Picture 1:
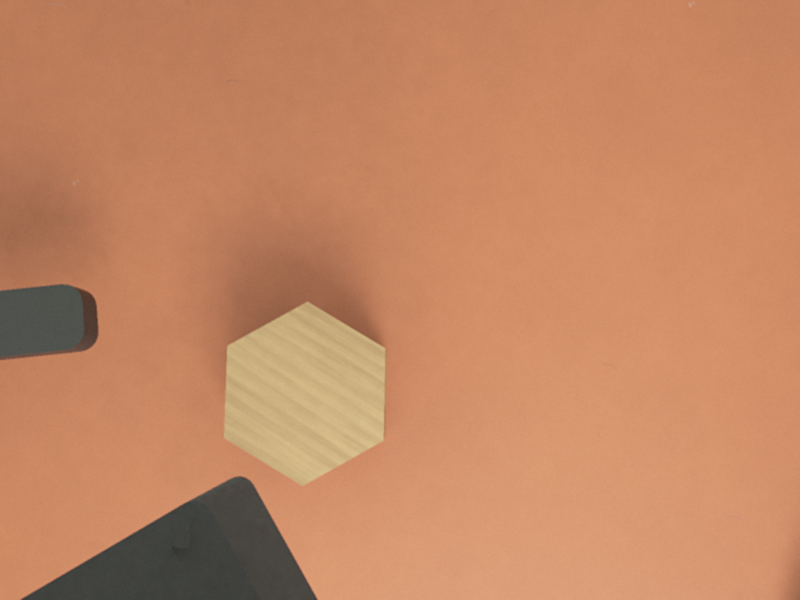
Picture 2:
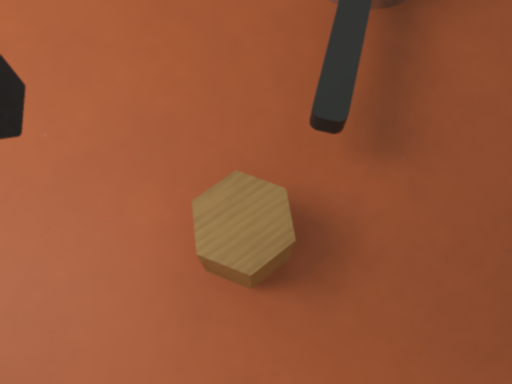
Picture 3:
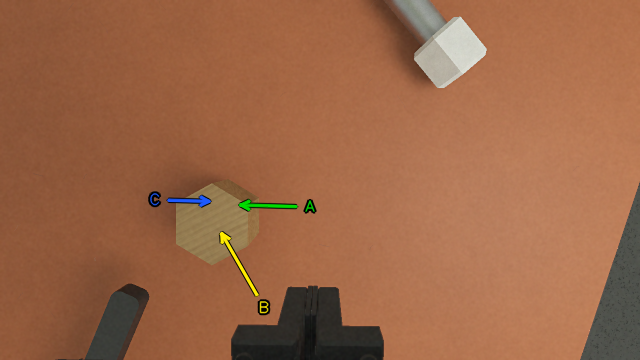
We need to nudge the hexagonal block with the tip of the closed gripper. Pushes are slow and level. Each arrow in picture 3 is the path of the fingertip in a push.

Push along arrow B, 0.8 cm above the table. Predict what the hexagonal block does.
It slides, and turns clockwise by about 30° (seen from above).
